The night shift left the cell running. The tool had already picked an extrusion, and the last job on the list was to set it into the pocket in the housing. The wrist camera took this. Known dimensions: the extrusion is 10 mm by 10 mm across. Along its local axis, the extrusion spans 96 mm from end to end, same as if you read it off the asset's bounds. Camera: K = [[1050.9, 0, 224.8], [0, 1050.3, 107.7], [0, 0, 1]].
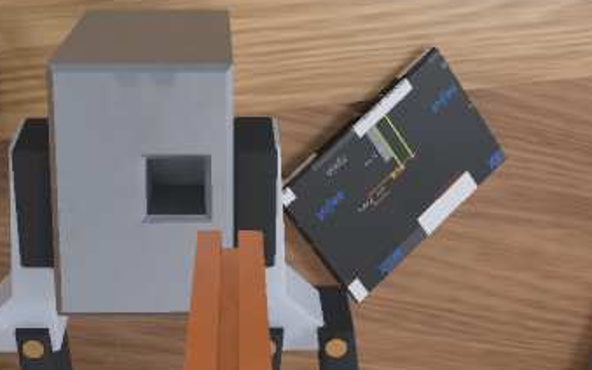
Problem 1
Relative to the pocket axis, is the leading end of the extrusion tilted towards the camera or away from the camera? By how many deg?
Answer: away, 1.0°

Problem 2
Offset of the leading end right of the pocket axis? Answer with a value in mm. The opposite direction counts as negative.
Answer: +10

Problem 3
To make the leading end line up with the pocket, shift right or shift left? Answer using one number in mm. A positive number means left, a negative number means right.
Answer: +10

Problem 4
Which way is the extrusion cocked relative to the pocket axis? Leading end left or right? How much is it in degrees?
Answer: right, 1.1°

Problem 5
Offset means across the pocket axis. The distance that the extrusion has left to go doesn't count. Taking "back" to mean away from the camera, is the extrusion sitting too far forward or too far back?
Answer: too far forward

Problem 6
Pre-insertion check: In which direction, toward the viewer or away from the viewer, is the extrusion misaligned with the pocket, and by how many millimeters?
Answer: Toward the viewer, 1 mm

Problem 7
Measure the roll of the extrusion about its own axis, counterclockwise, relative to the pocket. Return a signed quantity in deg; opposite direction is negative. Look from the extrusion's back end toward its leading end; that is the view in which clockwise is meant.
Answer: 0.0

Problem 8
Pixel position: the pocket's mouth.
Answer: (175, 188)

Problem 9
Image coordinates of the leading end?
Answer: (229, 260)

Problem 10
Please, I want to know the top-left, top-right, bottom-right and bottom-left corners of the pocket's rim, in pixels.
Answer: (145, 160), (205, 160), (205, 216), (146, 217)

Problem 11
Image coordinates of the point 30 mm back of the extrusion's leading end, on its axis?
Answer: (228, 346)

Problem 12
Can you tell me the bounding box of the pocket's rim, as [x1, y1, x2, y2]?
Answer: [145, 160, 205, 217]

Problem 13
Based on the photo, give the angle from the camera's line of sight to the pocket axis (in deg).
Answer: 18.7°

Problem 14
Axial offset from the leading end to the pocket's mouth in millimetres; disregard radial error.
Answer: 37 mm

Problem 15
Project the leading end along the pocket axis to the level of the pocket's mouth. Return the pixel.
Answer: (227, 186)

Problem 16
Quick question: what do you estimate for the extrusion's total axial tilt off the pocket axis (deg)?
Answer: 1.5°
